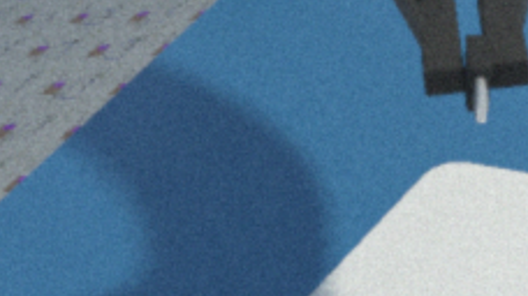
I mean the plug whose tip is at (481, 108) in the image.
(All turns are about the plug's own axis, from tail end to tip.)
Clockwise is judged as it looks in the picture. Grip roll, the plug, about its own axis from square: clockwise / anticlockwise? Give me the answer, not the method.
Clockwise
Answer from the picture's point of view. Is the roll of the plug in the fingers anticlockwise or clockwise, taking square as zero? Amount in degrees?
8° clockwise
